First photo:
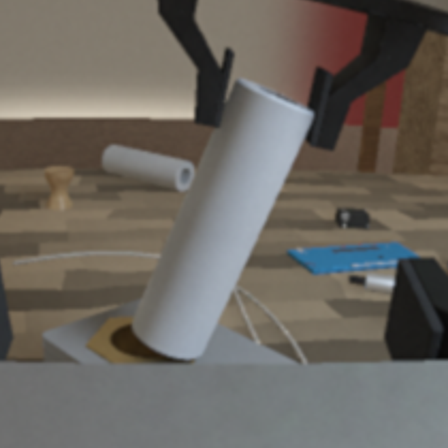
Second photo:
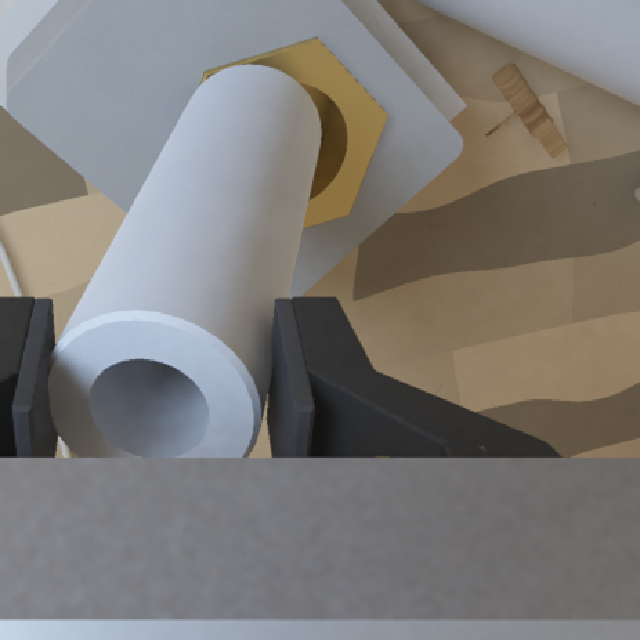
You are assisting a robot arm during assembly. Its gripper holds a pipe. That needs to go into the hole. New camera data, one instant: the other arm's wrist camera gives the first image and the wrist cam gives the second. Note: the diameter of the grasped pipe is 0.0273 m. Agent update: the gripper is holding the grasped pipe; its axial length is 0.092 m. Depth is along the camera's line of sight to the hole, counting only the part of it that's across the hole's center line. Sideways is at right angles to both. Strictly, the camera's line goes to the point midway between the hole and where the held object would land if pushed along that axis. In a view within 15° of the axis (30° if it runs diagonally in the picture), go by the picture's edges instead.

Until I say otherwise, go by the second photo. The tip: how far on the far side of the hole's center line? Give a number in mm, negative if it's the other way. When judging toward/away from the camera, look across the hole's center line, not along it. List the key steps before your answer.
The second photo: tip at (251, 133), hole at (281, 148)
The first photo: tip at (168, 336), hole at (147, 339)
Let g be the gap along the axis, d the offset away from the second photo's camera, and s the offset to the right in the second photo
s ≈ -3.6 mm
In the second photo it looks -5.7 mm out along the axis: 0.44 g + 0.9 d + 0.02 s = -5.7
In the first photo it looks 1.3 mm out along the axis: 0.88 g + 0.42 d - 0.22 s = 1.3
Solving: g = 4.6 mm, d = -8.5 mm
=> -8.5
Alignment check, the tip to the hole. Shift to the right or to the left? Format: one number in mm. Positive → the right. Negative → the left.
+3.6
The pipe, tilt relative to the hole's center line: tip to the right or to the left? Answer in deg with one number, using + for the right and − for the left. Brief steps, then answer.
Tip at (251, 133)
50 mm back along its center line: (207, 251)
If it were straight, that would be at (316, 250)
The difference has a component of 93.6 px to the left
At about 6.51 px/mm, that's 93.6 / 6.51 = 14.4 mm
Its rear end leans asin(14.4 / 50) = 17° that way, so its tip points to the right
=> +17
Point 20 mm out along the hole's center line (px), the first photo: (149, 289)
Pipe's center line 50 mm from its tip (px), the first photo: (224, 210)
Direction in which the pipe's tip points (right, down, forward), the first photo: [-0.38, 0.85, 0.36]
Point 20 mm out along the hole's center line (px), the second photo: (305, 188)
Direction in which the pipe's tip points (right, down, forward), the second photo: [0.21, -0.53, 0.82]
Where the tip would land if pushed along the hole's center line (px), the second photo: (246, 124)
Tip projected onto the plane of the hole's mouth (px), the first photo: (167, 347)
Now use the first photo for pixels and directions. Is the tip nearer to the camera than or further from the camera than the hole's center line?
Nearer
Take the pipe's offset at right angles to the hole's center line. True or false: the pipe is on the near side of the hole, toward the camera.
True
